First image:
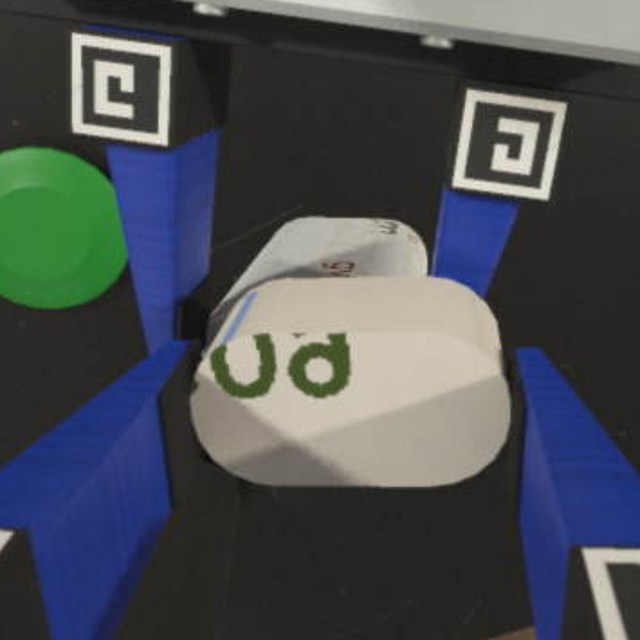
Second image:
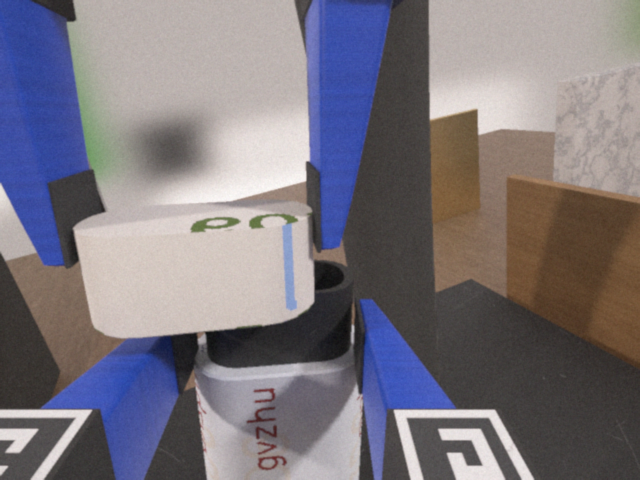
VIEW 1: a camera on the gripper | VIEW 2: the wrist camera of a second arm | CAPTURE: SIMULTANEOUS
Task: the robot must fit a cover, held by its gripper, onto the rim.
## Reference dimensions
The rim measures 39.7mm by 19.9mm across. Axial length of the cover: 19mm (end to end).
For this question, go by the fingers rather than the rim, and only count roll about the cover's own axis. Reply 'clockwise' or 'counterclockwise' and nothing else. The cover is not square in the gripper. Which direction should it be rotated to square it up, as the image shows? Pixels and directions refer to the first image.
clockwise

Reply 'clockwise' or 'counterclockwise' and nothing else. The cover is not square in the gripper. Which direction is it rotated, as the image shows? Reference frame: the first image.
counterclockwise

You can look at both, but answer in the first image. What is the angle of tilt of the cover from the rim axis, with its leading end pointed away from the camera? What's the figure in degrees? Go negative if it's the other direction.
-3

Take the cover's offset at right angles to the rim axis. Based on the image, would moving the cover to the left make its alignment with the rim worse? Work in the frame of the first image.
No

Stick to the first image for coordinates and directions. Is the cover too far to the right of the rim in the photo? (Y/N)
Y

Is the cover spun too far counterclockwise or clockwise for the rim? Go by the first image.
Counterclockwise

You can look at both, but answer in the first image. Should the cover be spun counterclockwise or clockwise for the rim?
Clockwise

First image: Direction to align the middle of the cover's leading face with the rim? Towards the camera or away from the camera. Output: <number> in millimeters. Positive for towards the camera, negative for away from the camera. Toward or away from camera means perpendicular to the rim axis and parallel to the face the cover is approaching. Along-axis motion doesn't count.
-21.9

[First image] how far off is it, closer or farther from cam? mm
closer, 21.9 mm

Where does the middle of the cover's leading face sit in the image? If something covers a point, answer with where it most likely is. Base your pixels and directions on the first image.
(362, 346)

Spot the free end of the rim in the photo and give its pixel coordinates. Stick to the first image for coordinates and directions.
(280, 428)

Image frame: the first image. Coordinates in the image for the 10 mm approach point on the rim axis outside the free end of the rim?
(267, 460)

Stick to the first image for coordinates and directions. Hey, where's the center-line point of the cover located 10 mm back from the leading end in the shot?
(356, 378)

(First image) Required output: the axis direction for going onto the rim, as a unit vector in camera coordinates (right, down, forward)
[0.05, -0.29, 0.96]

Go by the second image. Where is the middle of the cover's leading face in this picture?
(209, 302)

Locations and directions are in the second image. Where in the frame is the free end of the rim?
(278, 276)

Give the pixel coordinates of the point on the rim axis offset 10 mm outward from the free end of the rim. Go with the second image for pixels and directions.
(276, 241)

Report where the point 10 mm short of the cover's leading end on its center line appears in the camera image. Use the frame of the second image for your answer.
(204, 258)

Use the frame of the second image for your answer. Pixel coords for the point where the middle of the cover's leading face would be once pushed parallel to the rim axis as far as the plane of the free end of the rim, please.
(211, 317)

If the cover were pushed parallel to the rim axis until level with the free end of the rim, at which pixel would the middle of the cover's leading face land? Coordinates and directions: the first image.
(364, 337)
